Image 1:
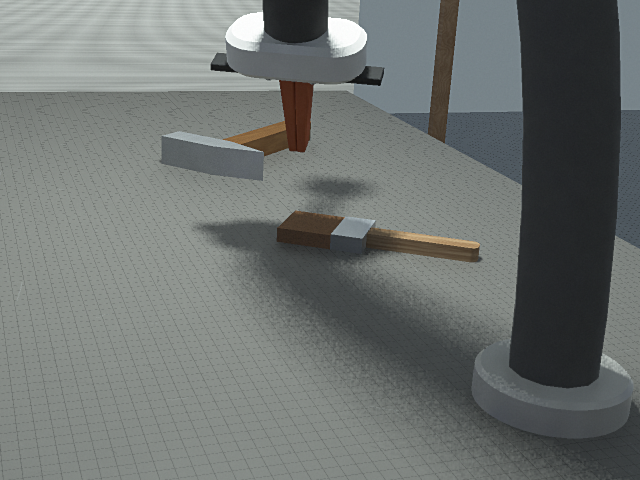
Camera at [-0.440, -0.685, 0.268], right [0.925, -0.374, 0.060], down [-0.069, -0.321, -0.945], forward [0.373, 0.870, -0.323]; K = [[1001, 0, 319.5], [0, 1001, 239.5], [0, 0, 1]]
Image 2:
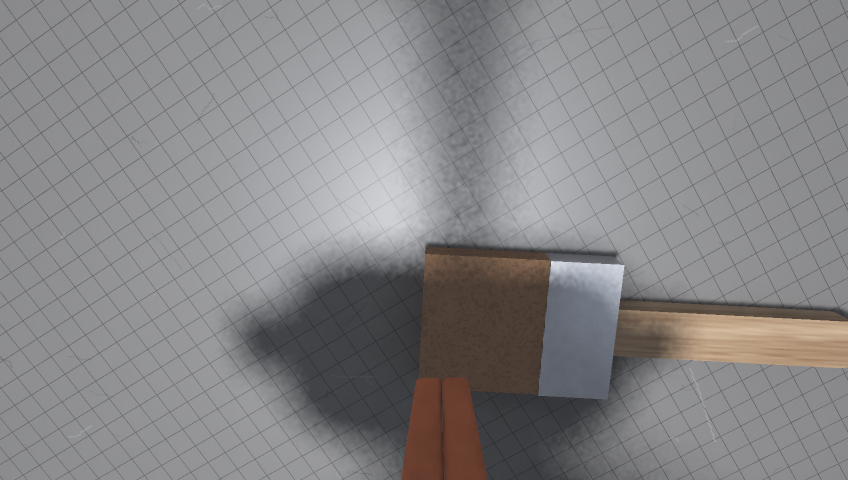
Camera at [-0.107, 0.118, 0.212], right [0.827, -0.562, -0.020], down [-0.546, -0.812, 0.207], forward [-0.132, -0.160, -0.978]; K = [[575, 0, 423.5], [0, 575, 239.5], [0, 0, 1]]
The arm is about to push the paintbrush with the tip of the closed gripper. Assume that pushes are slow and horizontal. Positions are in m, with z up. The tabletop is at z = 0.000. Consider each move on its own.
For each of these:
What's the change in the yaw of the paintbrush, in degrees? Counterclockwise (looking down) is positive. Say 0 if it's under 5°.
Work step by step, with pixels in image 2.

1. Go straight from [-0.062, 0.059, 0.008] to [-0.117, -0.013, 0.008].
Center of mass: [592, 326]
Path: [634, 187] to [604, 421]
Looking along the push, its line passes 0.008 m left of the center of mass.
Pushing on the left turns it clockwise.
Answer: -42

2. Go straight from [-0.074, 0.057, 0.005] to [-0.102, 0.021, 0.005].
Center of mass: [592, 326]
Path: [605, 208] to [591, 327]
The line of the push goes through the center of mass.
That leaves almost no lever to turn it.
Answer: 0
